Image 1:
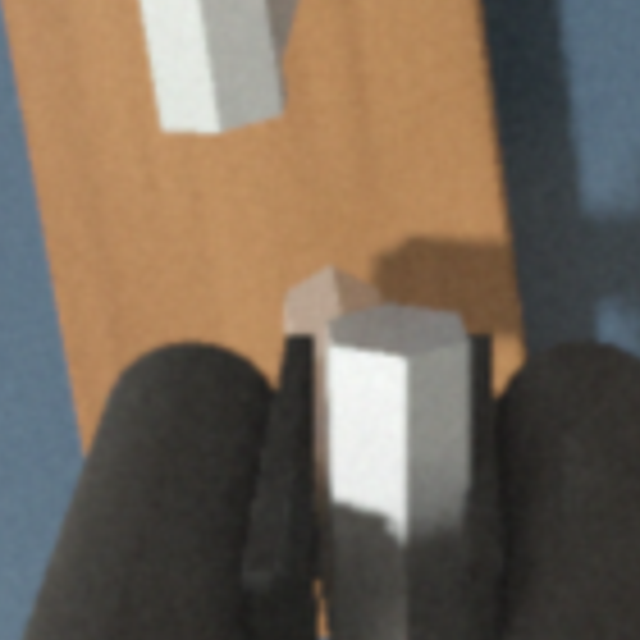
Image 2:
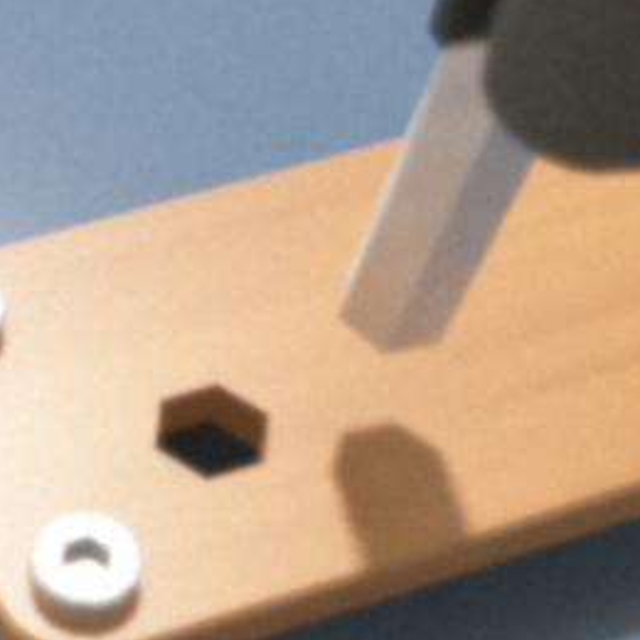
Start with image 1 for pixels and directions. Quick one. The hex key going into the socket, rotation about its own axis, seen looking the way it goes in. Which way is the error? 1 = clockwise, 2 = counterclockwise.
1

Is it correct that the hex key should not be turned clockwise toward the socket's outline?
Yes

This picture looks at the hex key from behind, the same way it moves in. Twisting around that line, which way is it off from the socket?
Clockwise.

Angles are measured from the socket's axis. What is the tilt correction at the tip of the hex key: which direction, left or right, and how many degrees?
Right, 7°

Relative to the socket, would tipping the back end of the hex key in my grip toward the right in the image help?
No

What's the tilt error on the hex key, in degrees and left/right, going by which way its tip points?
7° left

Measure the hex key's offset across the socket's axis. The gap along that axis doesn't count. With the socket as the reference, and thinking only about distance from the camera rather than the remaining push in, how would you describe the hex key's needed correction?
Further from the camera

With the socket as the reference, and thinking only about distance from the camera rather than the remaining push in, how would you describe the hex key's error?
Closer to the camera than the target

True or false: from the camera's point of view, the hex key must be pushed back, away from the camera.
True

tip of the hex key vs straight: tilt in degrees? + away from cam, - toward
+2°

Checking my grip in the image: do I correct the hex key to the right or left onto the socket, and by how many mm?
Right, 2 mm
